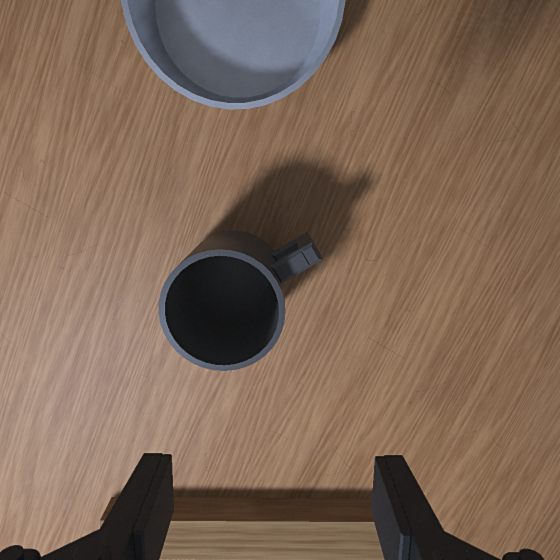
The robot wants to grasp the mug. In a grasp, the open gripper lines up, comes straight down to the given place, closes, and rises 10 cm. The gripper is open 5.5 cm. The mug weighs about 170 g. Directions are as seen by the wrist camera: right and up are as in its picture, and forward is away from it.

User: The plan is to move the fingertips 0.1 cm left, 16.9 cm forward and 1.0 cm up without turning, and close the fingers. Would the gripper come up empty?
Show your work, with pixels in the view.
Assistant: Open fingertips: (231, 352) and (318, 353)
Their height above the table: 5.4 cm
Way in: a finger hits the mug at (226, 370).
Answer: Yes

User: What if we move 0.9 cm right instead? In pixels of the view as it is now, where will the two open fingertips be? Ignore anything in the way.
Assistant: (206, 481) and (405, 483)

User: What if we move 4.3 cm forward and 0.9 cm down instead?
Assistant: (199, 456) and (350, 458)
